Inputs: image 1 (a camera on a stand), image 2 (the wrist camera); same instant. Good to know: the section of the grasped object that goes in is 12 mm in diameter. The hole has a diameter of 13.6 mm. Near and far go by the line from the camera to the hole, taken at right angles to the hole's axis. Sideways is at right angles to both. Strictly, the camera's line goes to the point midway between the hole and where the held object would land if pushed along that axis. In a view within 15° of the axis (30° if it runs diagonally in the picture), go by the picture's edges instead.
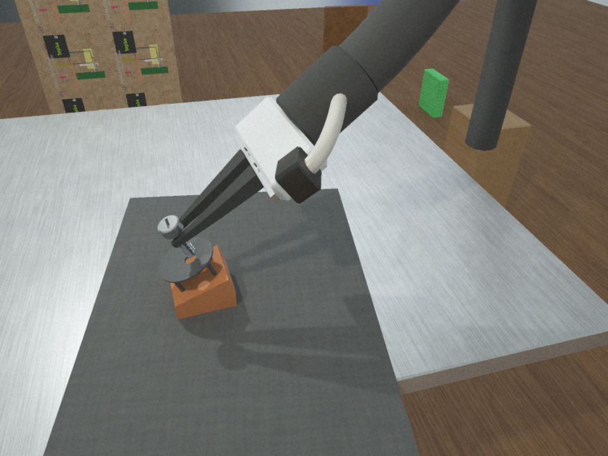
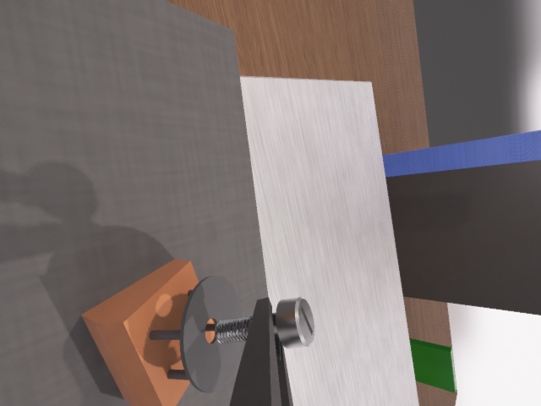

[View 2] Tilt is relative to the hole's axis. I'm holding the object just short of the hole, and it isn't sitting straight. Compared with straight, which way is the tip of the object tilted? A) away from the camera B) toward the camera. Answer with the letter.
A

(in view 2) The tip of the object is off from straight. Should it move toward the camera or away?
toward

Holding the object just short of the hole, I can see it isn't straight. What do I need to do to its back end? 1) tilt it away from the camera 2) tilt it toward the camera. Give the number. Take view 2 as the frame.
1

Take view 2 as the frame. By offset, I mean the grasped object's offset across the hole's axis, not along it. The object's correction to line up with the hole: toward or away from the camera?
Away

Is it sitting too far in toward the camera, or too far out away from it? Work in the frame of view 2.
Too far in toward the camera

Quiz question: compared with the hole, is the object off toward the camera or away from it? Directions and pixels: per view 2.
Toward it

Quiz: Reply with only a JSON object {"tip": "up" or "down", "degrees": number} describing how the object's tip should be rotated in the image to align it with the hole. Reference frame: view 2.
{"tip": "up", "degrees": 5}

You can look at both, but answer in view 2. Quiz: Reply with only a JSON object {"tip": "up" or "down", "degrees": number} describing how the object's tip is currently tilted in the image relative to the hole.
{"tip": "down", "degrees": 5}

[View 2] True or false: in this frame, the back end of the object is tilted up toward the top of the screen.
True
